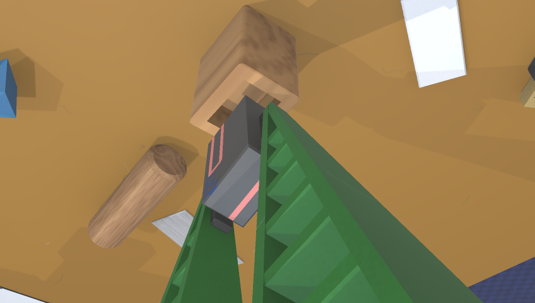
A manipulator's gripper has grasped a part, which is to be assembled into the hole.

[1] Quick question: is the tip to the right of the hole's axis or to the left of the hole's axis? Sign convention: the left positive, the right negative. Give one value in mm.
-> -0.4
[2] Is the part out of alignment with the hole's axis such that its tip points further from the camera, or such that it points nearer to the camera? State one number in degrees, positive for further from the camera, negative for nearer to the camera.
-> +21
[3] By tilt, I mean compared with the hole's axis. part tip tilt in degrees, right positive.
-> -2
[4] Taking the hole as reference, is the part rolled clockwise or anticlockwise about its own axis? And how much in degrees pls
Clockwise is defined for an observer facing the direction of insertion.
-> 0°
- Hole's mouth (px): (243, 111)
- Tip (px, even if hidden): (243, 130)
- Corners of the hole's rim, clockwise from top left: (244, 79), (281, 101), (242, 140), (206, 121)
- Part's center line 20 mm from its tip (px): (244, 158)
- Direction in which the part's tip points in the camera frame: [-0.06, -0.43, 0.90]
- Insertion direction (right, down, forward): [0.01, -0.72, 0.70]
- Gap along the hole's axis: 8.0 mm
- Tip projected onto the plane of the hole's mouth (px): (244, 113)
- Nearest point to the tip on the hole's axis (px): (242, 128)
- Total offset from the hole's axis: 0.7 mm
